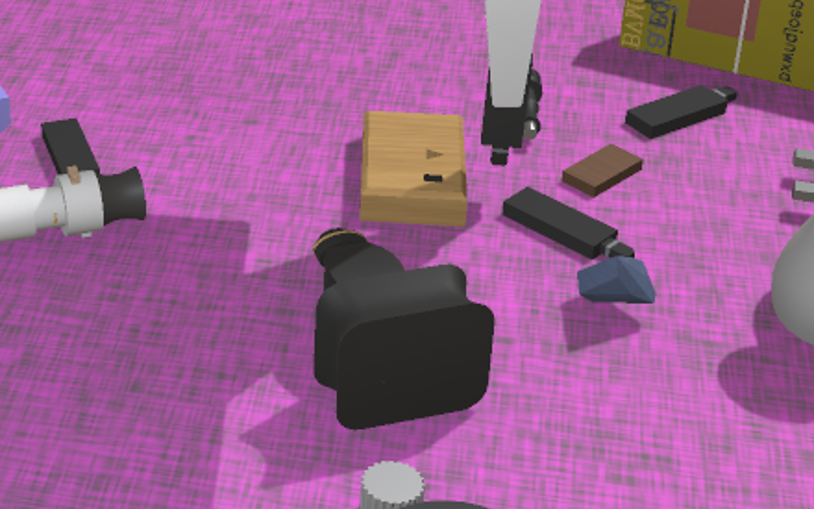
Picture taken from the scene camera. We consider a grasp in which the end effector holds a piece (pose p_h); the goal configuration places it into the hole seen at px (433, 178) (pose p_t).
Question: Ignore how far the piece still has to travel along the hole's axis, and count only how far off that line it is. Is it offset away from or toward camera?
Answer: Away
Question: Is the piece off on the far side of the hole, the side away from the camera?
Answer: Yes
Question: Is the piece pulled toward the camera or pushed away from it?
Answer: pushed
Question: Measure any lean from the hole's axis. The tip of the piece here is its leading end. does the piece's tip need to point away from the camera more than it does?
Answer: no
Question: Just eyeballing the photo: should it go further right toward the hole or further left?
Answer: It should go further left.
